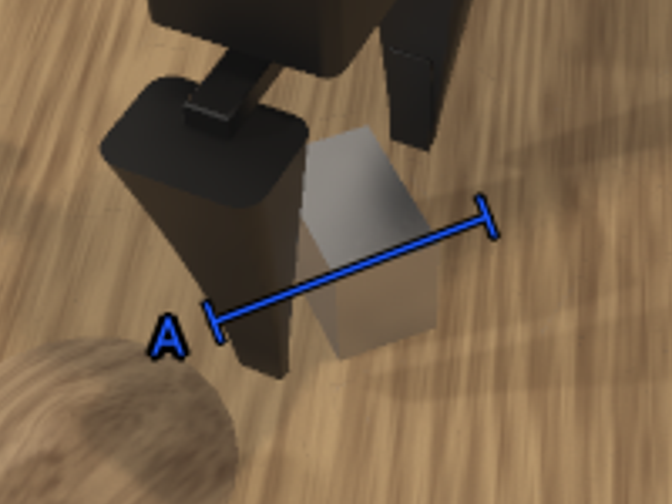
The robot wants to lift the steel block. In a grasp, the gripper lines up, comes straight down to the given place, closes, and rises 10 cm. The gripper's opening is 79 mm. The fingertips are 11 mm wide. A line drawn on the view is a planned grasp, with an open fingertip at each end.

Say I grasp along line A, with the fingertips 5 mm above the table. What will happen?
It's held firmly, and lifts cleanly.
